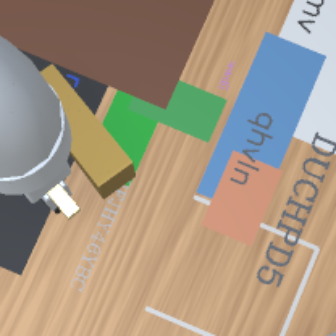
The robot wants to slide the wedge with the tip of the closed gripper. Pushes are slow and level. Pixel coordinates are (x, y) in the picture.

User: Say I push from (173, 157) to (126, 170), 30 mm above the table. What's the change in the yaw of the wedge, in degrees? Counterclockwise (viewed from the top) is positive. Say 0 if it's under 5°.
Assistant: -12
